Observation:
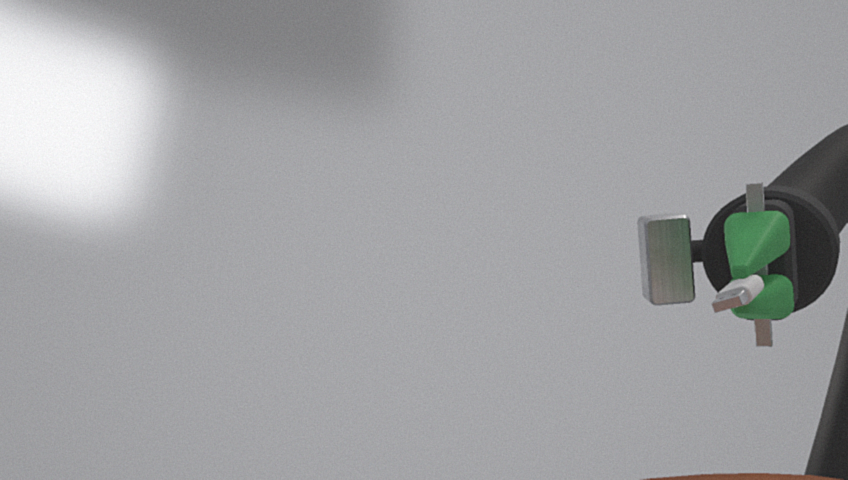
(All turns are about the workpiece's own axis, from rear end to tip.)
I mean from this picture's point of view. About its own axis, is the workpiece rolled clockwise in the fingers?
No
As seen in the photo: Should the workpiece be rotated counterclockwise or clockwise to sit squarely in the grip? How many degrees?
Clockwise, 17 degrees
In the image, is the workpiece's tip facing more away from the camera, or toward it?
Toward
